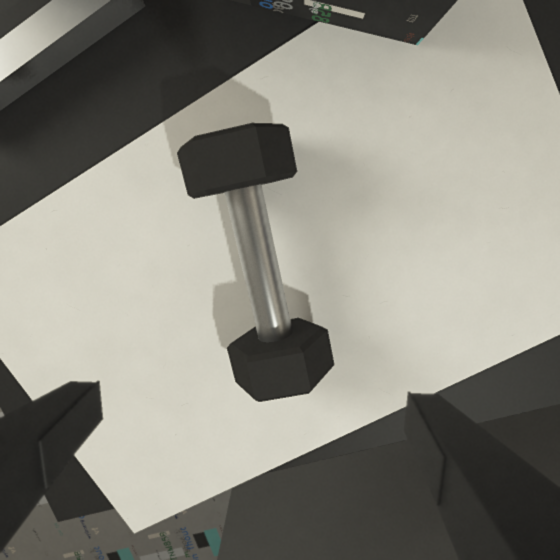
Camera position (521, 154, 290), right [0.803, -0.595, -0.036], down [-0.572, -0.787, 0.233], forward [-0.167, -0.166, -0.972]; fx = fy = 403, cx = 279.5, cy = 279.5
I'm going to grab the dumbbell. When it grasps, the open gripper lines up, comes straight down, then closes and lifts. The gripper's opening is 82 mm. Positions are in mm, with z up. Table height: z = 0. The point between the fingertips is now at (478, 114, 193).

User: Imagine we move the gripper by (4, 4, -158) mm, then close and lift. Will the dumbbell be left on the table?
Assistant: Yes

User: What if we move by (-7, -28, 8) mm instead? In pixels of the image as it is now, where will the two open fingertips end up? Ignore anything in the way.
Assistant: (138, 507) and (448, 520)
